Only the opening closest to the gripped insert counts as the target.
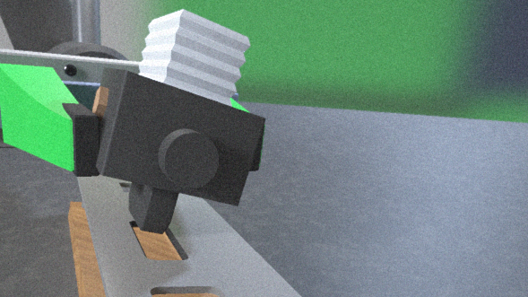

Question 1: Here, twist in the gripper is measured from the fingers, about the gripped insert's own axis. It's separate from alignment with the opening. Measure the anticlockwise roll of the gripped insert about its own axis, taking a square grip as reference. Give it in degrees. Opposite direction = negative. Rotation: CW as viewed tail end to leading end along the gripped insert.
-7

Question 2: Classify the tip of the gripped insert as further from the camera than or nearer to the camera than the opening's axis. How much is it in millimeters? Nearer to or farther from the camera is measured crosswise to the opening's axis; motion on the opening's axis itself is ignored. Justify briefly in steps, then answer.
Leading end at (144, 221), opening at (156, 238)
Gap along the axis ≈ 1.1 mm
Pushed straight in, it lands at (144, 224)
Its miss has a component of 12.9 px further from the camera
Scale that way ≈ 1.08 px/mm
Offset = 12.9 / 1.08 = 11.9 mm
Answer: 11.9 mm further

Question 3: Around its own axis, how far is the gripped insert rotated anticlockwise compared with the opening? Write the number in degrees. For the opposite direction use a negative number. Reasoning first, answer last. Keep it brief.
Across its leading end, its midline runs from (134, 219) to (155, 223)
Matched to the opening, that would run from (134, 219) to (155, 223)
So it's rolled about 0°
Answer: 0

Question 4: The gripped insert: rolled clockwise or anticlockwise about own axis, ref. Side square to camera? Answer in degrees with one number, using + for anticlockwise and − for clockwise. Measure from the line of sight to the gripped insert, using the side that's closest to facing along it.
16

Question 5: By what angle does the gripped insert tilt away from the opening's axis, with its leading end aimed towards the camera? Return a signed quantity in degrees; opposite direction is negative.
4

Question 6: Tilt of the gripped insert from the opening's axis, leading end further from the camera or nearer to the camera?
Nearer

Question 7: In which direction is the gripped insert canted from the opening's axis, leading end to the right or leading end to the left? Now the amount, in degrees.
8° left

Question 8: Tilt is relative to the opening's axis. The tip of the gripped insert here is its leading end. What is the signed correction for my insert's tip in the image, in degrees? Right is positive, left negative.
8°

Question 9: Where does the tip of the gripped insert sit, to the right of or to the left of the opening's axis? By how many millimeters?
4.5 mm left

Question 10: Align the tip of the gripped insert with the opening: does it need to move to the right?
Yes
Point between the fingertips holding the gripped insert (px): (178, 146)
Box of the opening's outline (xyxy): [131, 221, 186, 258]
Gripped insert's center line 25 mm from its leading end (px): (164, 148)
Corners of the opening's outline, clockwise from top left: (131, 221), (163, 222), (186, 258), (149, 258)
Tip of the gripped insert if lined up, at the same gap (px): (157, 235)
